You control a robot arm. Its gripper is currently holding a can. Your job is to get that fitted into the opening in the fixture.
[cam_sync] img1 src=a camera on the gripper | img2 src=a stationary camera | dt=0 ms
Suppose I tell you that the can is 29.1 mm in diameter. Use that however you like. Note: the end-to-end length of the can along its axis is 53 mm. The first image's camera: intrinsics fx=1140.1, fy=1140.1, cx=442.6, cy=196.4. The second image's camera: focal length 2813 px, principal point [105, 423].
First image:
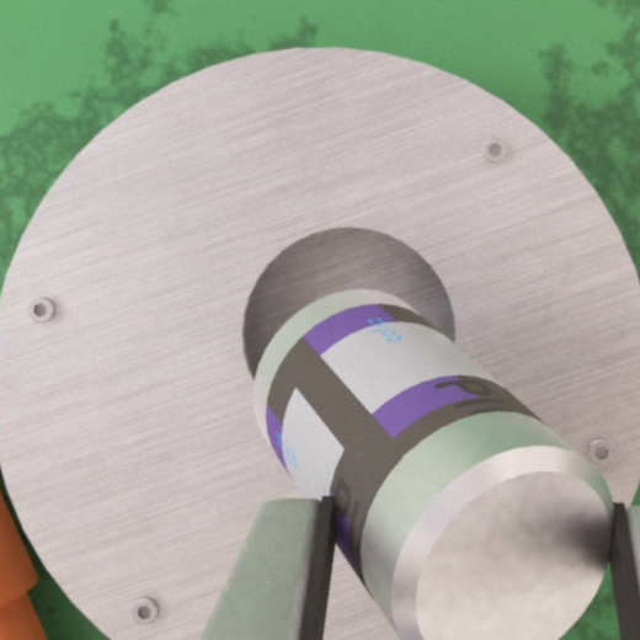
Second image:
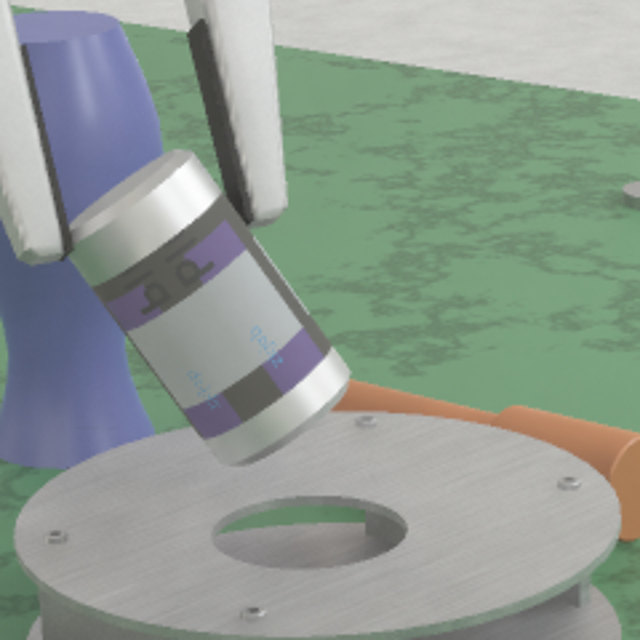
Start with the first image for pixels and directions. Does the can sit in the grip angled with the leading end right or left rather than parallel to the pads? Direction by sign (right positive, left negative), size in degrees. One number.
-27
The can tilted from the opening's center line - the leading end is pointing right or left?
left
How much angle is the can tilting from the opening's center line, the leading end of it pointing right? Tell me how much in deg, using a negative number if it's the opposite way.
-27
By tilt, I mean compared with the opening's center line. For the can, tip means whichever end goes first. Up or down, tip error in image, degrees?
Up 17°
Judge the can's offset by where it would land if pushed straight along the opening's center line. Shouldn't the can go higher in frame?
Yes
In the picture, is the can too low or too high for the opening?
It's too low in the picture.
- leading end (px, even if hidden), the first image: [342, 374]
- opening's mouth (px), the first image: [348, 334]
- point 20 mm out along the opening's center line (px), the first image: [335, 348]
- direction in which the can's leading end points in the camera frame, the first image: [-0.45, -0.29, 0.85]
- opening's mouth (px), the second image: [308, 531]
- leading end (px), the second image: [290, 425]
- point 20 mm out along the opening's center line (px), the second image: [304, 428]
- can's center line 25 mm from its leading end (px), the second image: [210, 314]
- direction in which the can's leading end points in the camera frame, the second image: [0.59, 0.79, 0.16]
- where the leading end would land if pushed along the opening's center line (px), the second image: [295, 525]
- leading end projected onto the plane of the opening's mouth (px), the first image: [353, 358]
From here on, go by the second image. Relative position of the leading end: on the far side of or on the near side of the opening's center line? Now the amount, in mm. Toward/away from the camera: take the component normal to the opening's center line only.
3.4 mm to the far side
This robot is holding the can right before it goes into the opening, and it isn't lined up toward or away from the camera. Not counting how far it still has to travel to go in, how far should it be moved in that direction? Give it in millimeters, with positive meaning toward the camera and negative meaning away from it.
+3.4 mm
